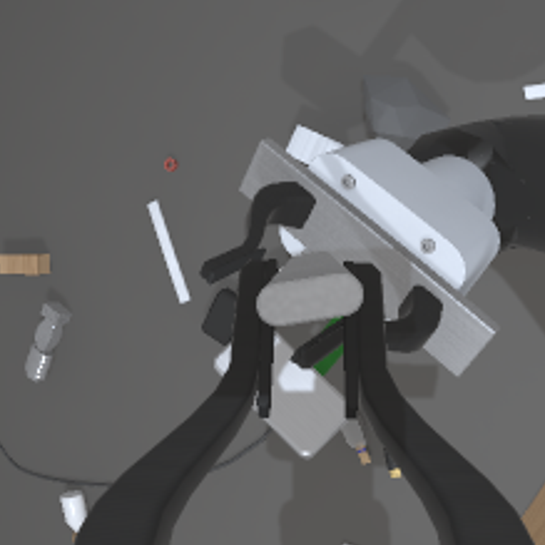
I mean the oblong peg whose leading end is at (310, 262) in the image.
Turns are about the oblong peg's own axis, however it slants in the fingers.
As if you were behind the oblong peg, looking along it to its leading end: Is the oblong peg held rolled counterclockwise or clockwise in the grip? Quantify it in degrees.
10.5 degrees counterclockwise
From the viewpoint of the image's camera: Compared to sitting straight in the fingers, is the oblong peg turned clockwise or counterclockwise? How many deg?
10.5 degrees counterclockwise
